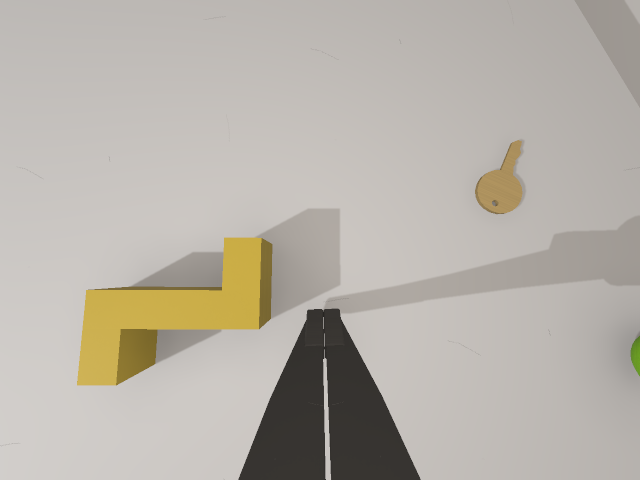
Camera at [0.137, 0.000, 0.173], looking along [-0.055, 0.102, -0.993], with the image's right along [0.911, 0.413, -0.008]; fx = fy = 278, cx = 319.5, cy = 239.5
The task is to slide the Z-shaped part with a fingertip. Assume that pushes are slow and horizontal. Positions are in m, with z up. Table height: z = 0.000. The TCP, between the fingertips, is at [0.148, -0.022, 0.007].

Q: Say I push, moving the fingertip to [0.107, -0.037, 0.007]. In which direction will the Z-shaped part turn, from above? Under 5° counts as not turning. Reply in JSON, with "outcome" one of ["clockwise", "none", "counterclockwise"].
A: {"outcome": "none"}
